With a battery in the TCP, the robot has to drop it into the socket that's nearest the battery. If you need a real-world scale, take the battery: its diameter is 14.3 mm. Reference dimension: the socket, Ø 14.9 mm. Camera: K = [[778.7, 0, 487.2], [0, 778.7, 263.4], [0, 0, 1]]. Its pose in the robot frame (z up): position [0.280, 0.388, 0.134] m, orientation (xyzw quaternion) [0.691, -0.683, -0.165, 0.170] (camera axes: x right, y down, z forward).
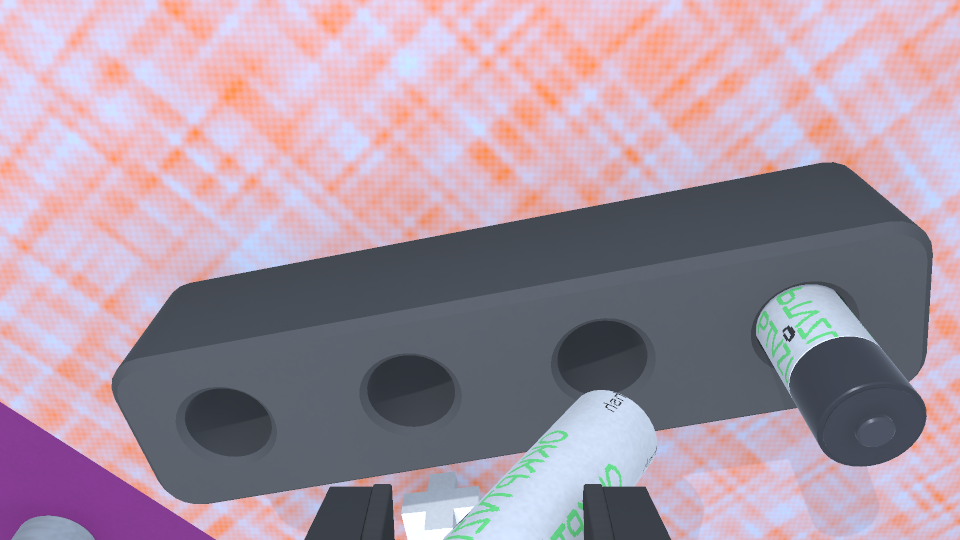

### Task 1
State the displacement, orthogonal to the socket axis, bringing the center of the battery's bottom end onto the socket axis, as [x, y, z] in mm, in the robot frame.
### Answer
[3.9, 0.2, 0.0]
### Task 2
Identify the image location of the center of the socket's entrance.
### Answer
(603, 363)
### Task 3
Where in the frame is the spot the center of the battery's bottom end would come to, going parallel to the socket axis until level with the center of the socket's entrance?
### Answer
(602, 382)
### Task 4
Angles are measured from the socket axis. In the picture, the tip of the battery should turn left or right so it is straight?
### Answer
left
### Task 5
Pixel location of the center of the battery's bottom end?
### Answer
(613, 431)
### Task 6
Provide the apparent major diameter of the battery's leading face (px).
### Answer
97 px
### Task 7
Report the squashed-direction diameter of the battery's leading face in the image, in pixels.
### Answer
72 px
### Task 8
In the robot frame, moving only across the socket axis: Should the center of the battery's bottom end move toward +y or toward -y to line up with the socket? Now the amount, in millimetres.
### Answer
0 mm
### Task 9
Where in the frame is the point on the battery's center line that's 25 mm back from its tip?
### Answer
(533, 527)
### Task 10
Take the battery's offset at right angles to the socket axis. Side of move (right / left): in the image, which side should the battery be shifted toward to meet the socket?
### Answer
Right
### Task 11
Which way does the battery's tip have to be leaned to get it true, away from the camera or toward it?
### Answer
Toward
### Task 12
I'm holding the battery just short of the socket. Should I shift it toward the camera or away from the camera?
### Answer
I should shift it toward the camera.
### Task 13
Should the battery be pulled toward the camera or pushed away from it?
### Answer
pulled
